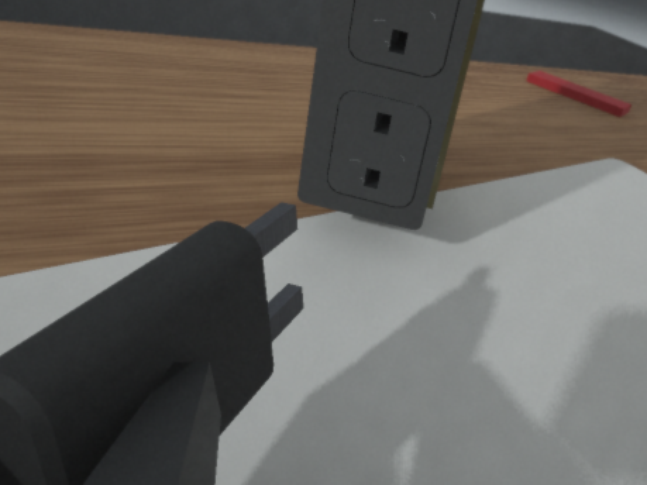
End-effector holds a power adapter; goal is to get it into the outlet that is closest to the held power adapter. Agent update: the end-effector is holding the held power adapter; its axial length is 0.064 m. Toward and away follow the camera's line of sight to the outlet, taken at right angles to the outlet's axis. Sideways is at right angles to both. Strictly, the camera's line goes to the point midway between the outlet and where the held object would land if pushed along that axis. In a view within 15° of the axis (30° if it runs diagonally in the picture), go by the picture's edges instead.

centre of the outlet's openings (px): x=377, y=151
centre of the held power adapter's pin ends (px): x=294, y=255
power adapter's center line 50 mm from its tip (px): x=114, y=415
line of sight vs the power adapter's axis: 46°
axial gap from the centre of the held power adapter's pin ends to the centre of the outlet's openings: 67.2 mm
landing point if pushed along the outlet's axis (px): x=359, y=148
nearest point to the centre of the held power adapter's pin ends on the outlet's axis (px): x=319, y=261
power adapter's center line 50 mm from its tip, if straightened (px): x=180, y=441

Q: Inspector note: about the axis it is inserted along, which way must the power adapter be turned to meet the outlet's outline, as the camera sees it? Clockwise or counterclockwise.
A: clockwise

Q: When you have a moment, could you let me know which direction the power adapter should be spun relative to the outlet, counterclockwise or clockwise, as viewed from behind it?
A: Clockwise

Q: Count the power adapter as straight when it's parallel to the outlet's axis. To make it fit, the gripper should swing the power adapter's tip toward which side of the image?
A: Left

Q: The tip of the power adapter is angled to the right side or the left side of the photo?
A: It is angled to the right side.

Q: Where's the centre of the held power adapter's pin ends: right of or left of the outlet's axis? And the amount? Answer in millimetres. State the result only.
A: left, 5.9 mm
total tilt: 13°
